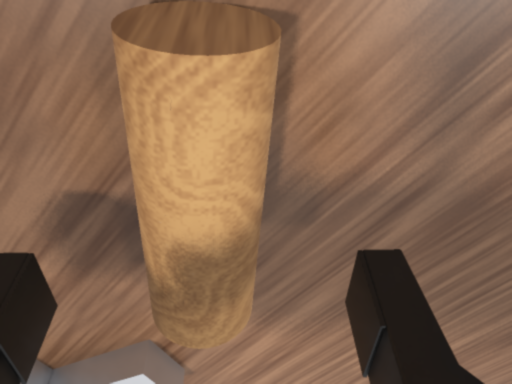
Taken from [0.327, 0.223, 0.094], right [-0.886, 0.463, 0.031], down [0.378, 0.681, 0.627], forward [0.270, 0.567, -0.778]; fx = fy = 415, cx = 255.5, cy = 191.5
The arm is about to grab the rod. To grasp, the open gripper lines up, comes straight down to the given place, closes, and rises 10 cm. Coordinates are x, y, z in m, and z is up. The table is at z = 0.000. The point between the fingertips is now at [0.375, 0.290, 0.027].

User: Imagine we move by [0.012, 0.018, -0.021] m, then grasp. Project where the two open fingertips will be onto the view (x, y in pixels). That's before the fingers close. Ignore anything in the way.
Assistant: [86, 271] and [321, 269]

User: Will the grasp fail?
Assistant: No
